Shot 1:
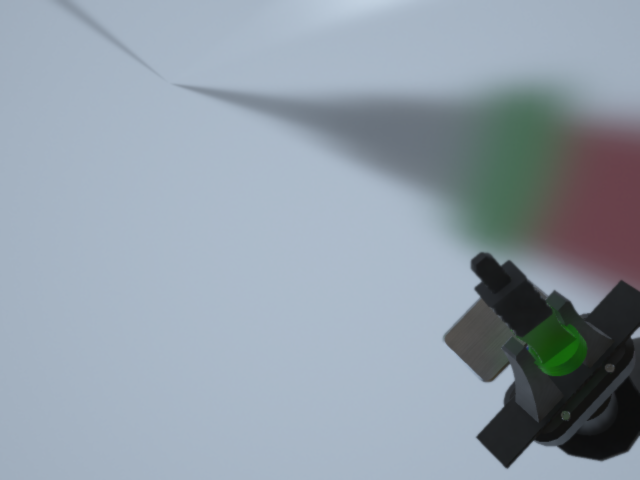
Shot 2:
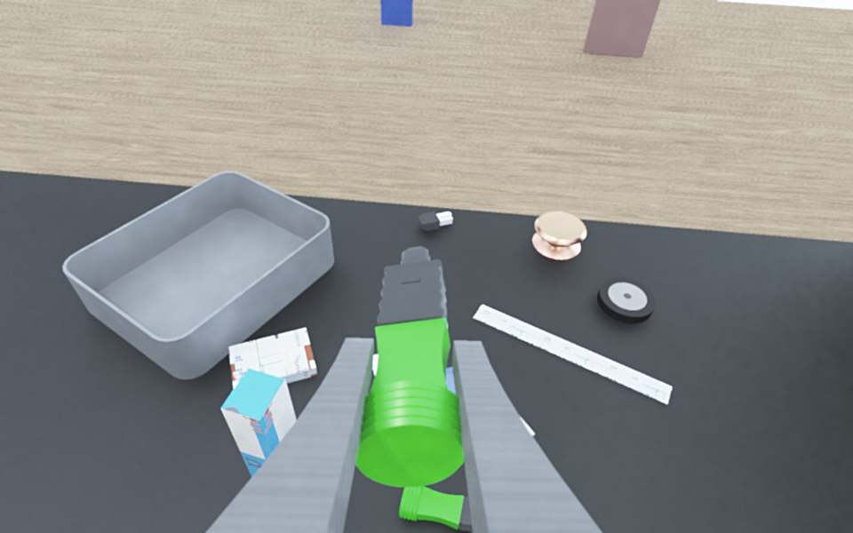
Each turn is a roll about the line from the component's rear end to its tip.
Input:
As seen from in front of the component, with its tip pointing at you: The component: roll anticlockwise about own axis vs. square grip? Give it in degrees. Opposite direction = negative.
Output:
-11
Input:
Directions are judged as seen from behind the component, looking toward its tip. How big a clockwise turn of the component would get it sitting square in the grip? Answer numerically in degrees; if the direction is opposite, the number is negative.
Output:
11
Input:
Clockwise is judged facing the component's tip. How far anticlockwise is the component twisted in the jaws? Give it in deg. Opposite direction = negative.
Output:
-11
